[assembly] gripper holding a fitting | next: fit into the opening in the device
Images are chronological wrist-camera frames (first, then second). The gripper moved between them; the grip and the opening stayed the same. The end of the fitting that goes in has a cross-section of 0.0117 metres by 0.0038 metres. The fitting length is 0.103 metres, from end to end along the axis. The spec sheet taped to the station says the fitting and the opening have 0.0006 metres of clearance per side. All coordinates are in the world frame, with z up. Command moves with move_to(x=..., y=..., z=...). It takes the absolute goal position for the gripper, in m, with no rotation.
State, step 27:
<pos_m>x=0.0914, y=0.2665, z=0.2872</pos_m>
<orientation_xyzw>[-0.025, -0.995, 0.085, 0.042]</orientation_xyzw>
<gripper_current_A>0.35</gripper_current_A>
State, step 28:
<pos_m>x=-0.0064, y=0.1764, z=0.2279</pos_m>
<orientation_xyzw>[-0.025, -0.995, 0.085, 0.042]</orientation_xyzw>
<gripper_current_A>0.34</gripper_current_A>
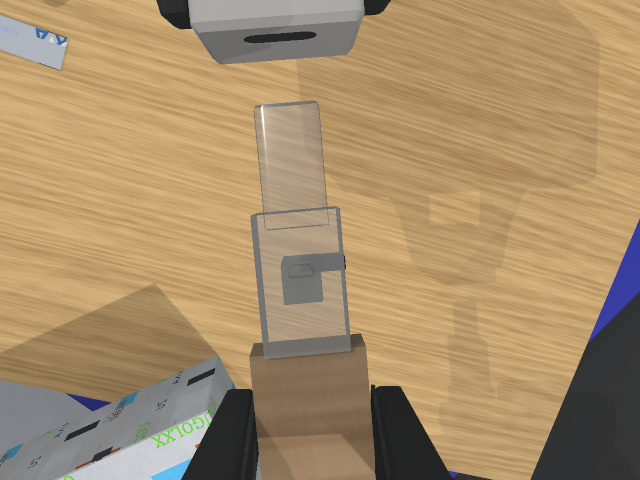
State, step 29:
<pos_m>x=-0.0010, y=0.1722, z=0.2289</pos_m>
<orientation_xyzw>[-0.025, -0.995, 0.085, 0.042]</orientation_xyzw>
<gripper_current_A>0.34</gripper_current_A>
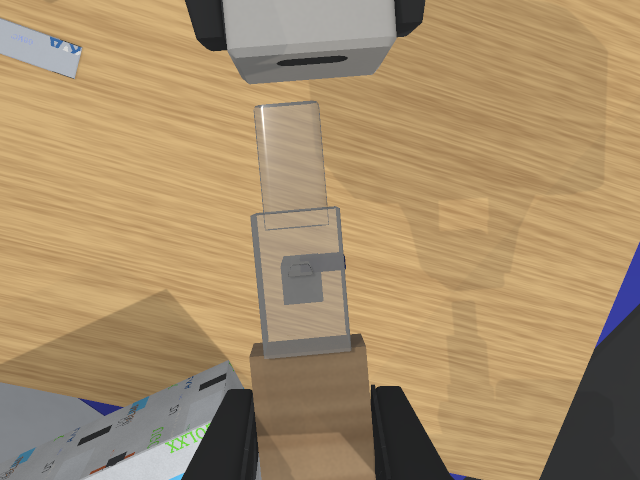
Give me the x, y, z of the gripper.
x=-0.0010, y=0.1722, z=0.2289
